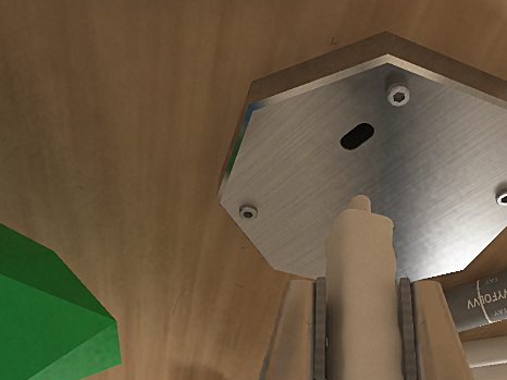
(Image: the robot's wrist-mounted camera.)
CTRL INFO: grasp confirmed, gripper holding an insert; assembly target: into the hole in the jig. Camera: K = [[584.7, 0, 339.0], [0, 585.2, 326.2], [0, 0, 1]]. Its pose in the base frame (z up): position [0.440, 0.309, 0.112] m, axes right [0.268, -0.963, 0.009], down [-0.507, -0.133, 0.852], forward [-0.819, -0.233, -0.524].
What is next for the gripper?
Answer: Turn the insert 25.8 deg clockwise, as seen from its back end. Move the insert 0.0006 m to the right and 0.0011 m nearer to the camera. Then slide it straight in.

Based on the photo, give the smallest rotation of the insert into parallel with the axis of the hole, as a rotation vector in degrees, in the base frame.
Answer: [0, -1, 0]

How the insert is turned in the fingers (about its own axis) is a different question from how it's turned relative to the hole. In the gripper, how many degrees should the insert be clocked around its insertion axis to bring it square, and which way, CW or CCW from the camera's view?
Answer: 19.4° CCW

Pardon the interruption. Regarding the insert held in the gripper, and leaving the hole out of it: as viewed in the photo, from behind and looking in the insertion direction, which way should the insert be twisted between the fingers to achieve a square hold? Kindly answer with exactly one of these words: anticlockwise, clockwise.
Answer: anticlockwise

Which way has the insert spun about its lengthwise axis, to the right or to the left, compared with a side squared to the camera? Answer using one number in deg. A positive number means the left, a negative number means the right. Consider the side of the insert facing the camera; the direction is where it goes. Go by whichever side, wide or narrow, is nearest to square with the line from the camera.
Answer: -23.0

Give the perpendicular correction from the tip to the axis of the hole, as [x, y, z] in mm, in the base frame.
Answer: [1.3, -0.2, 0.0]

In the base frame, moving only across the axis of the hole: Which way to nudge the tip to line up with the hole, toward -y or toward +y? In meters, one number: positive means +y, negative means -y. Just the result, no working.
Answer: -0.0002

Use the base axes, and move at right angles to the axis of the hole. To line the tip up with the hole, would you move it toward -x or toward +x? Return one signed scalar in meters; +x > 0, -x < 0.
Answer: 0.0013

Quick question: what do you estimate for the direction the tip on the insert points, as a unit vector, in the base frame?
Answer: [-0.02, 0.00, -1.00]

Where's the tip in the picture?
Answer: (356, 207)

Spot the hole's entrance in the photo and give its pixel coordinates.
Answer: (357, 136)

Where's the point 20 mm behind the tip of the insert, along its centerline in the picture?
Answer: (360, 287)

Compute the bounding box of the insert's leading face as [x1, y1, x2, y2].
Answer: [344, 194, 369, 220]

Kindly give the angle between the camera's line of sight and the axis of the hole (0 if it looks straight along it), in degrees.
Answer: 40.5 deg

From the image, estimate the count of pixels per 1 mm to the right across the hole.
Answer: 4.5

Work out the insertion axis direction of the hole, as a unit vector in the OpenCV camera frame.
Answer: [-0.01, -0.85, 0.52]

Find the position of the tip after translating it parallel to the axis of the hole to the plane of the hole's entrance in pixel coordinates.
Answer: (354, 141)

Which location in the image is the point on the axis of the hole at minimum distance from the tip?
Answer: (359, 203)

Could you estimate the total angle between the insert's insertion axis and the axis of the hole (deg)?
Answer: 0.9 deg
